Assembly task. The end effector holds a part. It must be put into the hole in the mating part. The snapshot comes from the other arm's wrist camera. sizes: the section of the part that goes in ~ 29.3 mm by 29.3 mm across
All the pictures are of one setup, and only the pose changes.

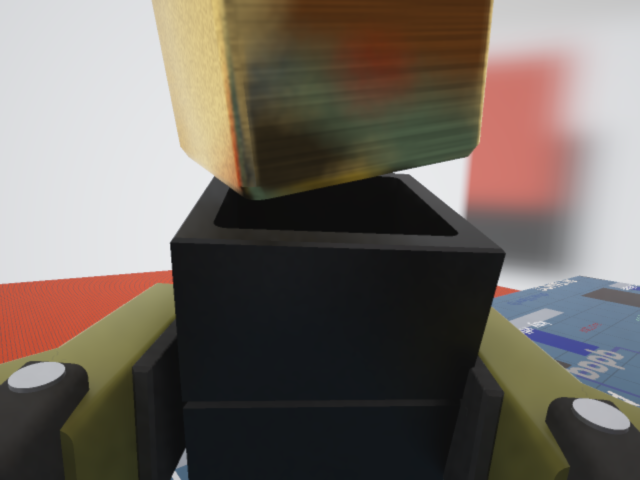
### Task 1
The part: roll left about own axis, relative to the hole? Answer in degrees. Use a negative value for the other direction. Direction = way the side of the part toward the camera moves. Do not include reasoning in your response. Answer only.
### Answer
-23.9

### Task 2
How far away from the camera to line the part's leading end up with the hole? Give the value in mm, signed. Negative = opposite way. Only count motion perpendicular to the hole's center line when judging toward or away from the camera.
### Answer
5

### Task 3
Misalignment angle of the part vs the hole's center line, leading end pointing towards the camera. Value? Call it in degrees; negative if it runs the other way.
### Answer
-1.1

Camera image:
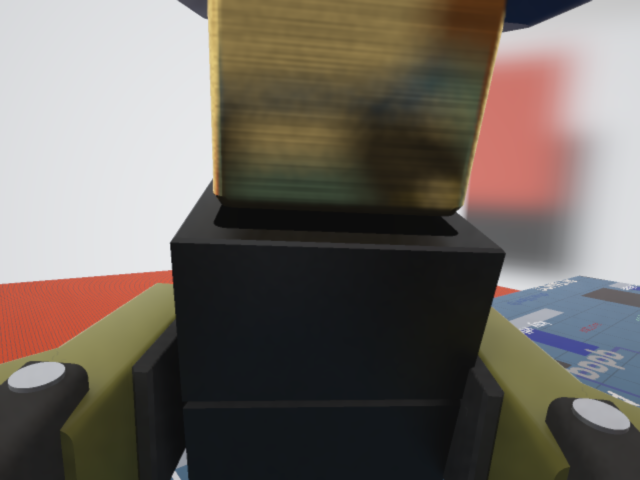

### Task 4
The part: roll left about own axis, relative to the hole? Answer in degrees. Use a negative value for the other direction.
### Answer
0.0

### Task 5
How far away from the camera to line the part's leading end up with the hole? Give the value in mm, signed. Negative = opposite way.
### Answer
0

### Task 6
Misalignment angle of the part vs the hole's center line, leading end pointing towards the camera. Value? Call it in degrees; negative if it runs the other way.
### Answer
0.0

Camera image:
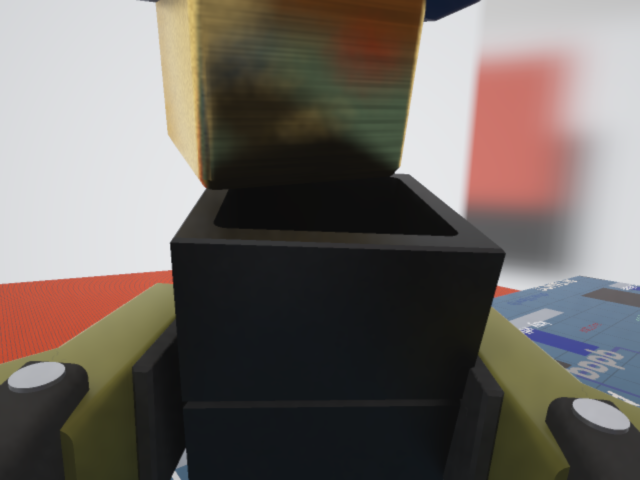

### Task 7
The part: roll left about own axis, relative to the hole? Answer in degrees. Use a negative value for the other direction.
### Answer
-21.8

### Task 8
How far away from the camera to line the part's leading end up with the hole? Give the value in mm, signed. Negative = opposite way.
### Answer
-7

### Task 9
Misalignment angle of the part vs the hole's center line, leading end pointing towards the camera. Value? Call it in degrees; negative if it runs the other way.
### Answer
-2.6

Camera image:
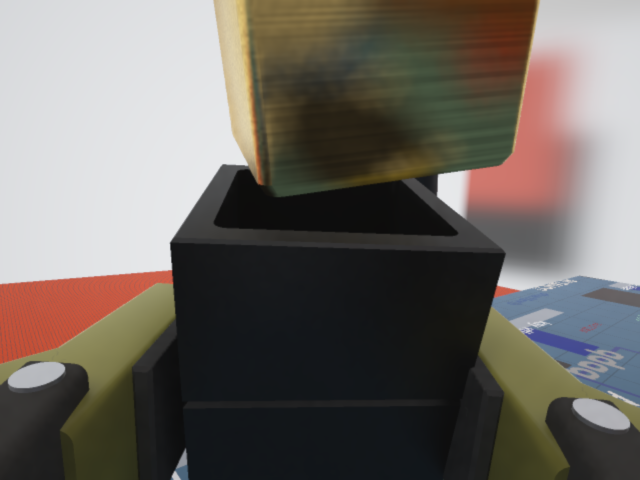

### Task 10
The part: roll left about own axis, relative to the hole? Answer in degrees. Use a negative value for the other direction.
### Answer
-11.7

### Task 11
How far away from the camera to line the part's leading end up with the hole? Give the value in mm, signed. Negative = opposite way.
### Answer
3

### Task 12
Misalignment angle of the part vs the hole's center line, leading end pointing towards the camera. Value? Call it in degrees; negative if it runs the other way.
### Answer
-4.2

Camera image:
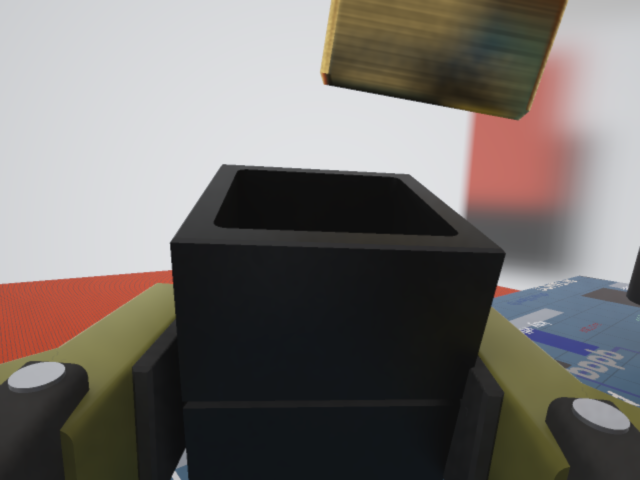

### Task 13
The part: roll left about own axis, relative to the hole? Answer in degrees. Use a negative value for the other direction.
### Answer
7.6

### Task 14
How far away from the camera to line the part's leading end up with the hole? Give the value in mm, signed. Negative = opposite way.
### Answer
-15

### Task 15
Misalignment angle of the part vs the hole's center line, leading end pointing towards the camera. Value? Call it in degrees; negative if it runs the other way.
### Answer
1.5

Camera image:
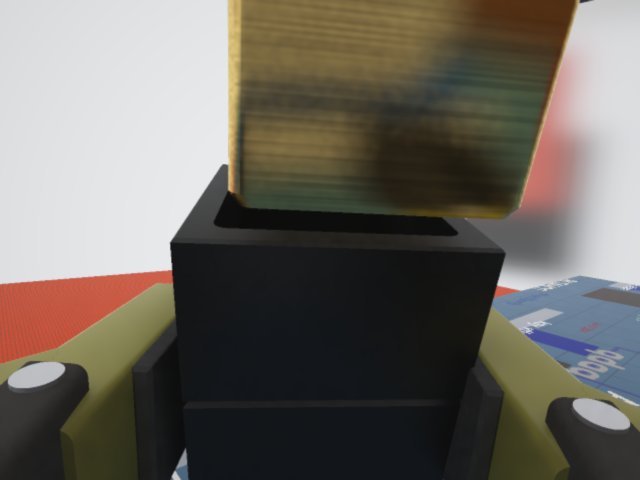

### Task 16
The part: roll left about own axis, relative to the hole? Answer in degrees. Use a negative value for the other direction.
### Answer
-1.1

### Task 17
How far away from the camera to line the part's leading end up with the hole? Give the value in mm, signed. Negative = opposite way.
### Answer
6

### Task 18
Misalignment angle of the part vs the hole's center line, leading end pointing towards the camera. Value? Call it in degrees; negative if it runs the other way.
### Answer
0.2

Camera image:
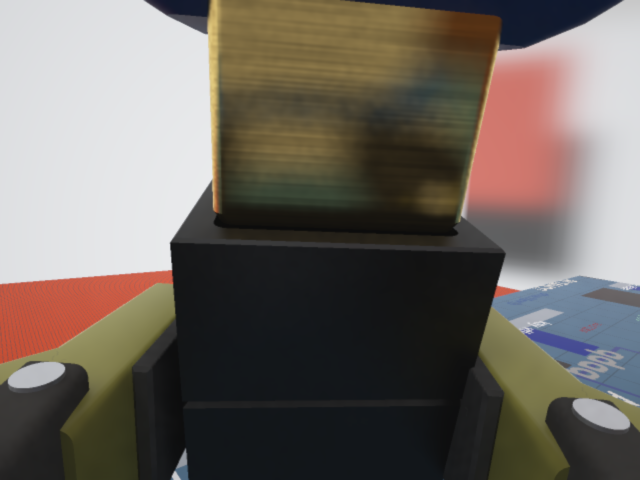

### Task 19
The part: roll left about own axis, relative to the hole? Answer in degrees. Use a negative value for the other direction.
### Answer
0.0

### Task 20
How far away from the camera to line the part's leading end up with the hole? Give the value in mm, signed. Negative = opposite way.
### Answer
0

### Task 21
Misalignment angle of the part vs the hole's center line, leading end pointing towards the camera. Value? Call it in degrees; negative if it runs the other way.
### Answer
0.0

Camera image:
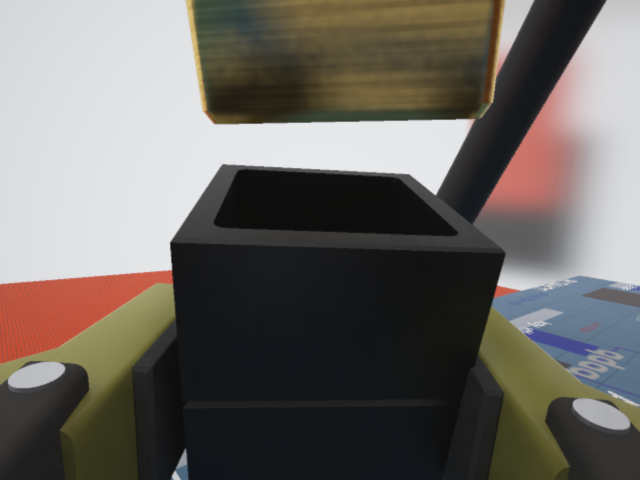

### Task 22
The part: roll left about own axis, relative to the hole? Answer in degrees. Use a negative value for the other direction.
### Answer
14.9

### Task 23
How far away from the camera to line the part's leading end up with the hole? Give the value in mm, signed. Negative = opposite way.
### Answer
2

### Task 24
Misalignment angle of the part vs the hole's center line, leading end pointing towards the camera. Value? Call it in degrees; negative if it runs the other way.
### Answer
-1.2
